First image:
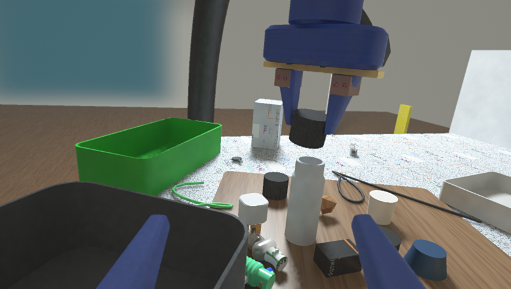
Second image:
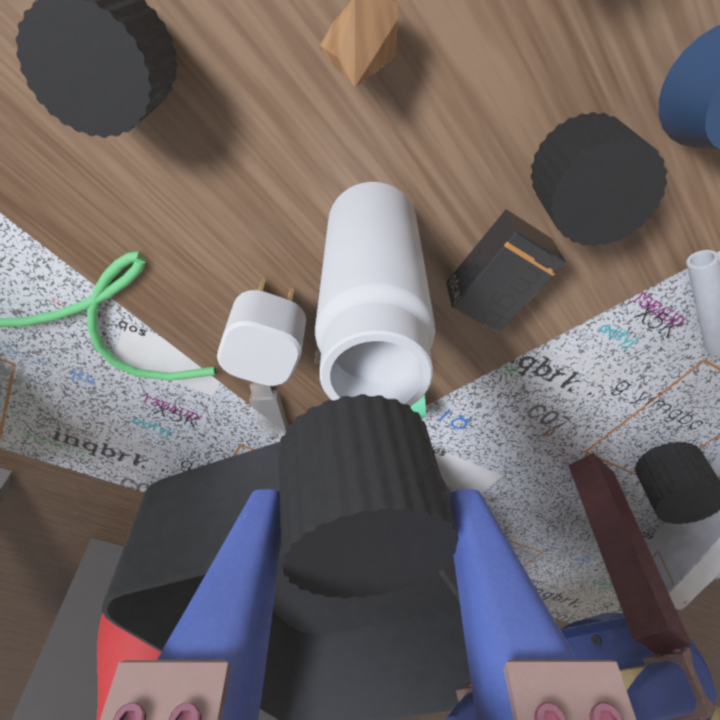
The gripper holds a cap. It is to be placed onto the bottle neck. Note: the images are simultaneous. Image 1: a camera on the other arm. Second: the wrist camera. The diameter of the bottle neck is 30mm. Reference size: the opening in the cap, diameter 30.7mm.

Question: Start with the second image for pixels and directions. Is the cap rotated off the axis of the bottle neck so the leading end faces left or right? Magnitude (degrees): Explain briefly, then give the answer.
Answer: Leading end at (354, 446)
20 mm back along its center line: (366, 520)
If it were straight, that would be at (352, 518)
The difference has a component of 13.3 px right
At about 4.69 px/mm, that's 13.3 / 4.69 = 2.8 mm
Its back end leans asin(2.8 / 20) = 8° that way, so its leading end points left
Answer: 8 deg left
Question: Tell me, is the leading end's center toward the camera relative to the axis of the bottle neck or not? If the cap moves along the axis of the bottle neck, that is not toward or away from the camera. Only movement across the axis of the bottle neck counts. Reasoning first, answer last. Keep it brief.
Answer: The second image: leading end at (354, 446), bottle neck at (376, 377)
The first image: leading end at (306, 141), bottle neck at (310, 160)
Let g be the gap along the axis, d the offset away from the second image's camera, and s the offset to the right in the second image
s ≈ -5.6 mm
In the second image it looks 16.5 mm out along the axis: 0.67 g + 0.75 d + 0.02 s = 16.5
In the first image it looks 18.5 mm out along the axis: 0.95 g - 0.28 d - 0.15 s = 18.5
Solving: g = 19.9 mm, d = 4.4 mm
Answer: No
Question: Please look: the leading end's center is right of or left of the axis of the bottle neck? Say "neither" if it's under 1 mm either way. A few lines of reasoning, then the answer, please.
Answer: Leading end at (354, 446), bottle neck at (376, 377)
Gap along the axis ≈ 19.9 mm
Pushed straight on, it lands at (355, 390)
Its miss has a component of 20.9 px left
Scale that way ≈ 3.74 px/mm
Offset = 20.9 / 3.74 = 5.6 mm
Answer: Left
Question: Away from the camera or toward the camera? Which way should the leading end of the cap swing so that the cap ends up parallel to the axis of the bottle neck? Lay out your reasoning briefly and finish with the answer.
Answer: If it were straight, the cap would be seen about 49° from end-on
It's seen about 52° from end-on
Its back end leans 52 - 49 = 3° away from the camera, so its leading end points toward the camera
Answer: Away
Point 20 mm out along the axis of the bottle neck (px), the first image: (313, 141)
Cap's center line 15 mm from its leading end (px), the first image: (309, 127)
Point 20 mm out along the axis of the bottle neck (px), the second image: (377, 434)
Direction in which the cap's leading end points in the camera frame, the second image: [-0.14, -0.67, 0.73]
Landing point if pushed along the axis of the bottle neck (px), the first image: (303, 159)
